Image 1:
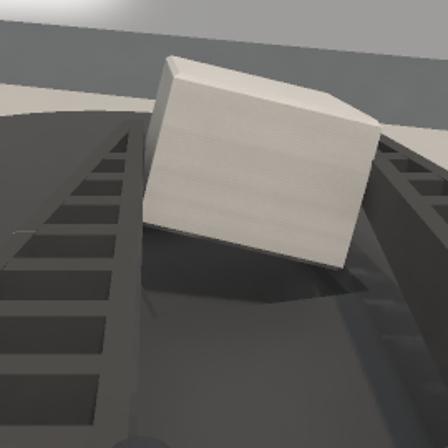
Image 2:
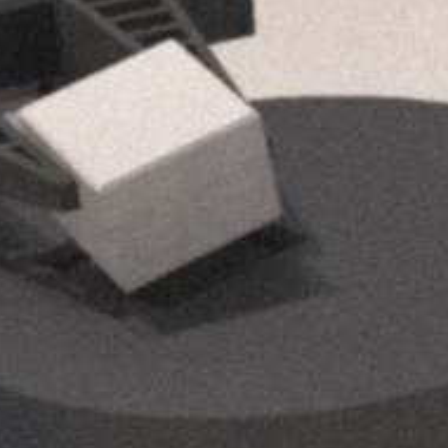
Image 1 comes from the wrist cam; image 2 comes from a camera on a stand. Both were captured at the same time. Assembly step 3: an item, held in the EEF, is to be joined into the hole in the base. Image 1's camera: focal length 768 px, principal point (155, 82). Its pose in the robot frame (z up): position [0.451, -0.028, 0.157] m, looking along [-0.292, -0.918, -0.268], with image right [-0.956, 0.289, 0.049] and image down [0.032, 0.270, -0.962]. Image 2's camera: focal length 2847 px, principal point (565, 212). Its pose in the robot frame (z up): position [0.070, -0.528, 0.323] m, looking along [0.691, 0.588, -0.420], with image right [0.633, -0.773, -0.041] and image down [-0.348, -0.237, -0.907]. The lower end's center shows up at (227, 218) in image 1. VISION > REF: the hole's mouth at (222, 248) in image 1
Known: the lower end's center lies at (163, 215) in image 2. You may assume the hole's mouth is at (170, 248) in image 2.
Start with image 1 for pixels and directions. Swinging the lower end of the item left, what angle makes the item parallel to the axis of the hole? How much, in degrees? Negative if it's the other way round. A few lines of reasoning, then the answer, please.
Lower end at (227, 218)
20 mm back along its center line: (255, 112)
If it were straight, that would be at (236, 113)
The difference has a component of 19.3 px right
At about 5.69 px/mm, that's 19.3 / 5.69 = 3.4 mm
Its top leans asin(3.4 / 20) = 10° that way, so its lower end points left
=> -10
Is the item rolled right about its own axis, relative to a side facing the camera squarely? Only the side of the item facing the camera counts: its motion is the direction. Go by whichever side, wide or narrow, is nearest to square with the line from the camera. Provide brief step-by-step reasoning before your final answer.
Across its lower end, its midline runs from (141, 198) to (312, 238)
Square to the camera, that would run from (143, 194) to (314, 243)
So it's rolled about 11° right
=> Yes
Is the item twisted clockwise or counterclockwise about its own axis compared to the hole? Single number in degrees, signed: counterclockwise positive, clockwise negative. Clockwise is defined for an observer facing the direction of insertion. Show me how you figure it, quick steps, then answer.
Across its lower end, its midline runs from (141, 198) to (312, 238)
Matched to the hole, that would run from (145, 206) to (303, 229)
So it's rolled about 17° clockwise
=> -17
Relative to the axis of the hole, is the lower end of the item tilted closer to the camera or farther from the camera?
Closer
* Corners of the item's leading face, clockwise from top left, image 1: (141, 176), (294, 212), (335, 269), (142, 225)
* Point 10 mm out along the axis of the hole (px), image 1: (226, 198)
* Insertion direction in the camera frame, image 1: [-0.05, 0.96, 0.27]
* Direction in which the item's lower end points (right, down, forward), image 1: [-0.24, 0.97, 0.11]
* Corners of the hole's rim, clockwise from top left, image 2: (43, 258), (174, 196), (297, 238), (167, 304)
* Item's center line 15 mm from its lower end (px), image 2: (147, 153)
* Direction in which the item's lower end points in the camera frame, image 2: [0.11, 0.78, 0.62]
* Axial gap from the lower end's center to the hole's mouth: 6.6 mm
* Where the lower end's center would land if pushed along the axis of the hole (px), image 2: (167, 246)
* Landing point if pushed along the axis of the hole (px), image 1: (224, 251)
